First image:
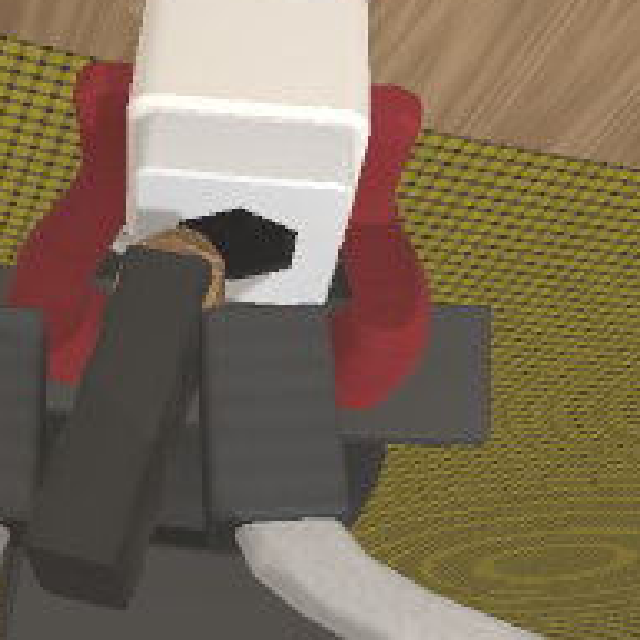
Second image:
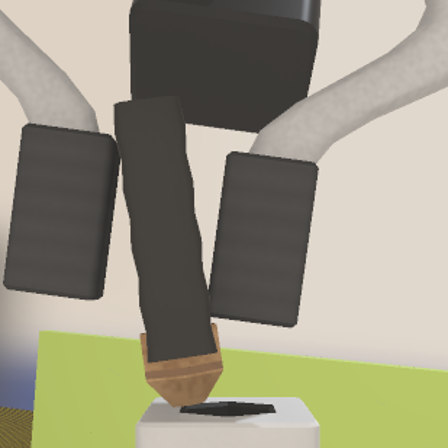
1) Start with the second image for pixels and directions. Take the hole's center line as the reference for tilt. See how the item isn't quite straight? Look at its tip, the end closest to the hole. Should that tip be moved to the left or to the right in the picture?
Left

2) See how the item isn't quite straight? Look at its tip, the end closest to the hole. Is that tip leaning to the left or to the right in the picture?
Right

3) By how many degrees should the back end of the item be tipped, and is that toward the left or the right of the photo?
8°, toward the right.

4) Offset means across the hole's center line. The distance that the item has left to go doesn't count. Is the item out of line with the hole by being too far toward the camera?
No

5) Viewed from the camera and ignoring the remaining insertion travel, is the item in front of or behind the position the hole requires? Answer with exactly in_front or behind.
behind

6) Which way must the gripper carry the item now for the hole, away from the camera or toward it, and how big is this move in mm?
Toward the camera, 1.0 mm.

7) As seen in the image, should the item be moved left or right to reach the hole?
Right

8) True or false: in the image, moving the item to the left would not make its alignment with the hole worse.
False

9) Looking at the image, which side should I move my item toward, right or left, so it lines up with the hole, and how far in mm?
Right, 4.4 mm
